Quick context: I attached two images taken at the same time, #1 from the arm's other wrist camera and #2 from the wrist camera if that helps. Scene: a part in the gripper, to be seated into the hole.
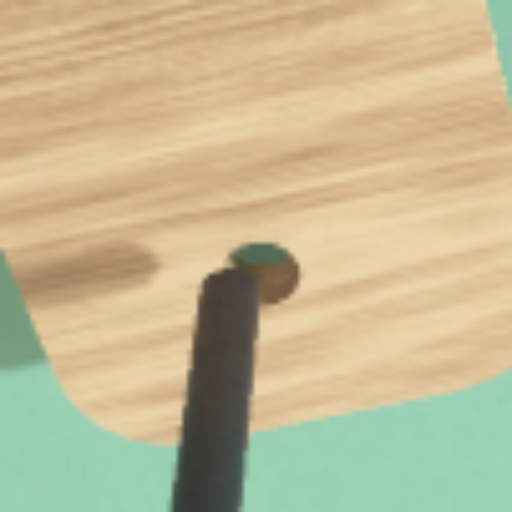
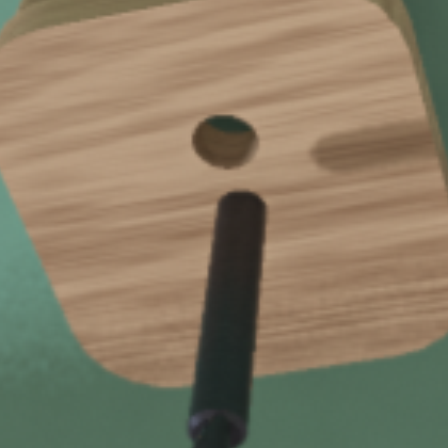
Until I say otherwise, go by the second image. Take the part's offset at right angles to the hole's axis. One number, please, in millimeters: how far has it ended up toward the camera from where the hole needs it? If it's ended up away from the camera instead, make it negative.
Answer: -2.8 mm

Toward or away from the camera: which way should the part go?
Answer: Toward the camera

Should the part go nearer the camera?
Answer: Yes

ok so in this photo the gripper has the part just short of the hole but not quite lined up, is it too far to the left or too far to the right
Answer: too far to the right

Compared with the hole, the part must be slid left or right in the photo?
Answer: Left

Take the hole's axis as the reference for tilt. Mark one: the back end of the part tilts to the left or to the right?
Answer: right

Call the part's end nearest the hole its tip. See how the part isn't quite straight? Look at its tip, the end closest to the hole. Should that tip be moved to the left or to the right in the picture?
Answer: Right

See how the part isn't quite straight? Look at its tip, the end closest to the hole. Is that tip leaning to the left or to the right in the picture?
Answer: Left
